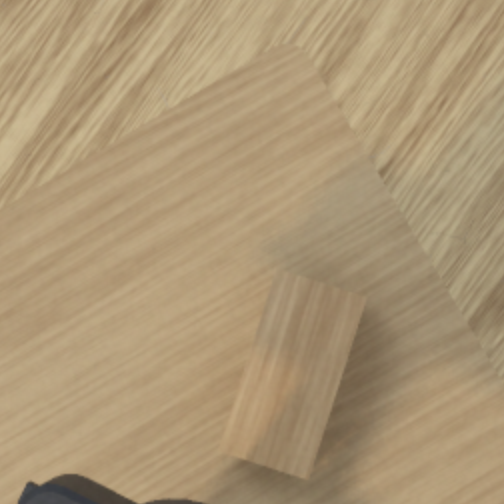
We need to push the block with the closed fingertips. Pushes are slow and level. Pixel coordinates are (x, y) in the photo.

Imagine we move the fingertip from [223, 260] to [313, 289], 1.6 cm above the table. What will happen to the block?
It slides, and turns clockwise by about 25° (seen from above).
